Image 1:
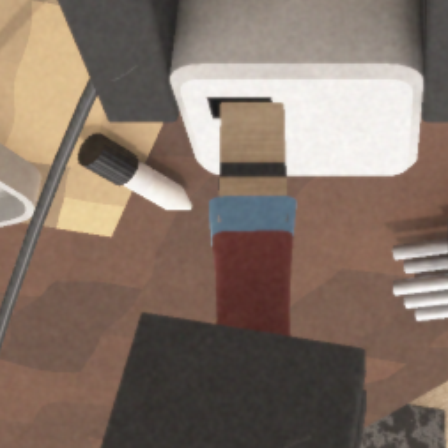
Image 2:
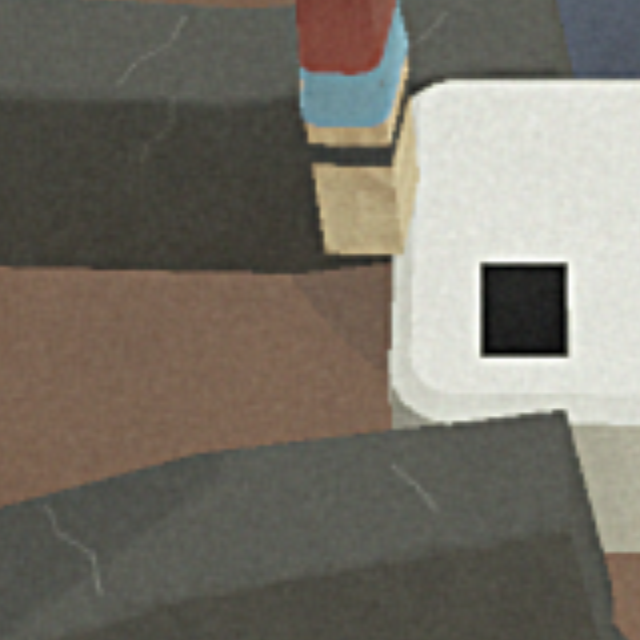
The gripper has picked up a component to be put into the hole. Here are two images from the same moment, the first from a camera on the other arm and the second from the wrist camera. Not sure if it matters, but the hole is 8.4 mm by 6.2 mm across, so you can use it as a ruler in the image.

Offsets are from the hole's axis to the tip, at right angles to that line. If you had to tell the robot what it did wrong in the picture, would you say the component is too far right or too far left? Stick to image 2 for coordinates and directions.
I'd say it's too far left.
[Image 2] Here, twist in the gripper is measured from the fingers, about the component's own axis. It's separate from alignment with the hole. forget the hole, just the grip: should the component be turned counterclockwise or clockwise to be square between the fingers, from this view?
counterclockwise
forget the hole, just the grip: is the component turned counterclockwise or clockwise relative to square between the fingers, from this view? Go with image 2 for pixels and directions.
clockwise
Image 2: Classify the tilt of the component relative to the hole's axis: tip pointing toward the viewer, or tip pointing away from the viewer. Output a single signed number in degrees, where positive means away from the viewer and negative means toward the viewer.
-4
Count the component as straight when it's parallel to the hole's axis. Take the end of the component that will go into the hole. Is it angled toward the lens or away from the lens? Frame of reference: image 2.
Toward the lens
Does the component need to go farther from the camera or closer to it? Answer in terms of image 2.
Closer to the camera, by 2.9 mm.
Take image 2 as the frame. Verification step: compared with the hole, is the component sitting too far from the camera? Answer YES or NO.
YES
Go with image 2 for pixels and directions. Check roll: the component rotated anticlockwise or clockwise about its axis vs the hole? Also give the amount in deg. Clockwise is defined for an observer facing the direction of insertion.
Clockwise, 7 degrees
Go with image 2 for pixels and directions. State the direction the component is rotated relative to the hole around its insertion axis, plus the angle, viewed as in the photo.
clockwise, 7°
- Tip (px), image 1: (251, 114)
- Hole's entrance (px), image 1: (241, 108)
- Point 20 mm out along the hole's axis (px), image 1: (231, 252)
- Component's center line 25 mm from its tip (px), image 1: (253, 311)
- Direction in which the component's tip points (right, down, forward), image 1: [-0.07, -0.81, 0.58]
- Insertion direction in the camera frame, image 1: [0.00, -0.86, 0.51]
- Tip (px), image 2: (374, 217)
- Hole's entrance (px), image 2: (524, 308)
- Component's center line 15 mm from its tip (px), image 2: (351, 50)
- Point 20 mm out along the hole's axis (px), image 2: (530, 107)
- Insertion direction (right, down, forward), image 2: [-0.02, 0.78, 0.62]
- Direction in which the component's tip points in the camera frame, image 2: [0.06, 0.82, 0.56]
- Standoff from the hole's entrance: 6.3 mm
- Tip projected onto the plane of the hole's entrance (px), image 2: (376, 277)
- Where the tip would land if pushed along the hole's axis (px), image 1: (254, 68)
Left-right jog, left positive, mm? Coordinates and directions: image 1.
1.3 mm
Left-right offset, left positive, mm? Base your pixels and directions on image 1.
-1.3 mm
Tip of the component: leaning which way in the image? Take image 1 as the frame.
Left
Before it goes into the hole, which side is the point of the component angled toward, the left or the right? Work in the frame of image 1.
It's angled toward the left.
